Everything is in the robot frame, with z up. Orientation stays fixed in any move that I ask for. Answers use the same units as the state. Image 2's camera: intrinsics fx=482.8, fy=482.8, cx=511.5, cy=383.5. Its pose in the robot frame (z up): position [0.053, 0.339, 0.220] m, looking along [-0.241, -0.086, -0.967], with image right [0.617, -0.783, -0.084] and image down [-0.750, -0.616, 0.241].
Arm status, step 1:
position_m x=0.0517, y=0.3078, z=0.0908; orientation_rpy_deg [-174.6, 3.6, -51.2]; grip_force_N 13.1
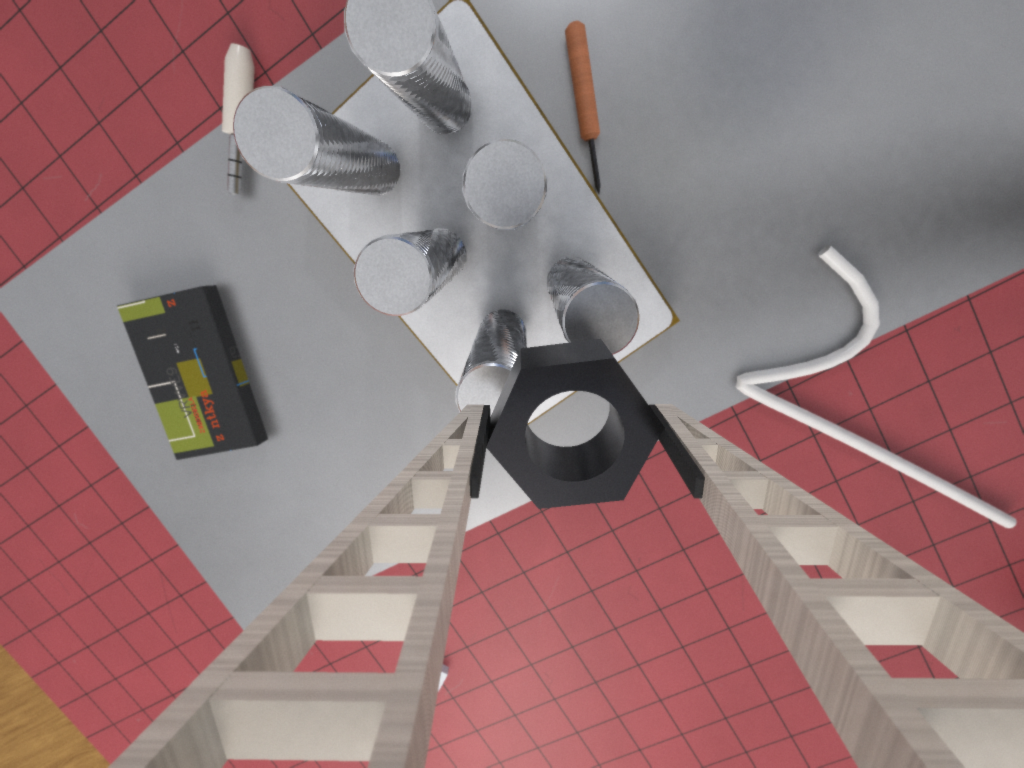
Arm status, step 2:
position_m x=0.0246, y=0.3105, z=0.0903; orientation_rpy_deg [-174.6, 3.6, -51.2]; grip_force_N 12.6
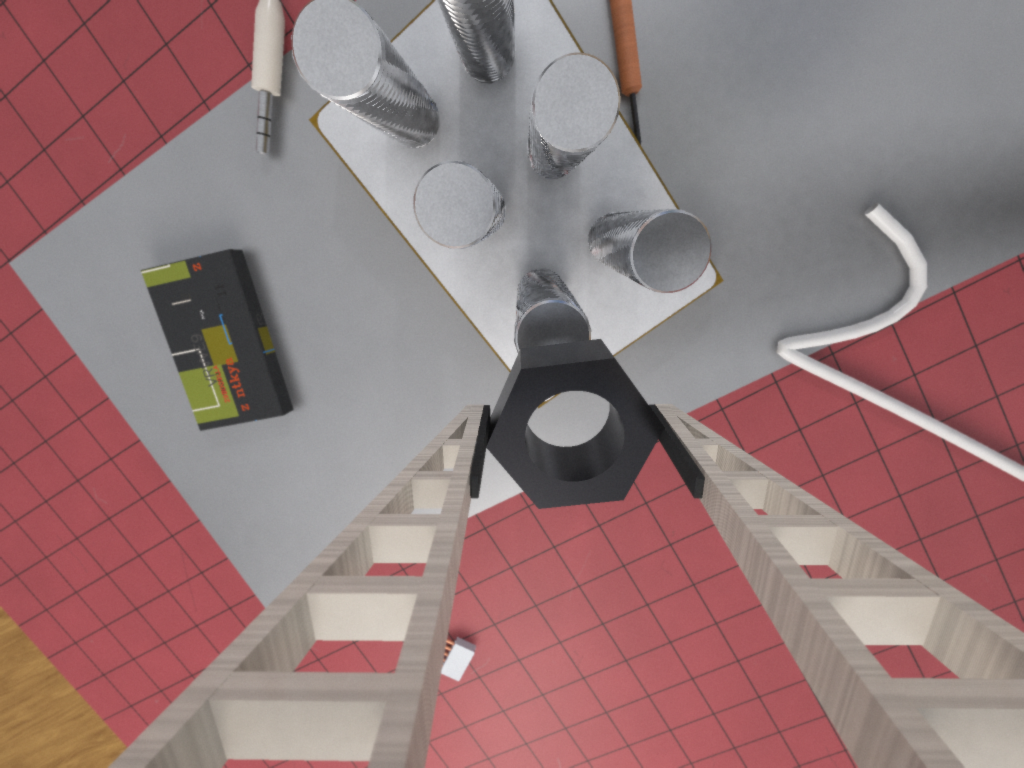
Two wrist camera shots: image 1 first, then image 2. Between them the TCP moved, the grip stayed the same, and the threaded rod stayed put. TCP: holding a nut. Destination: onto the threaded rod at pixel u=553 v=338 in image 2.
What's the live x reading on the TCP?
0.0246
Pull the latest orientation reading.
[-174.6, 3.6, -51.2]
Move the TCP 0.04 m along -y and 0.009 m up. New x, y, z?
x=0.0246, y=0.2705, z=0.0993
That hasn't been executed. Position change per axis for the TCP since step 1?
x=-0.0271, y=0.0027, z=-0.0005
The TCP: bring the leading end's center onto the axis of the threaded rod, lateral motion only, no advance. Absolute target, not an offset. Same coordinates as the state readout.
x=0.0360, y=0.3238, z=0.0920
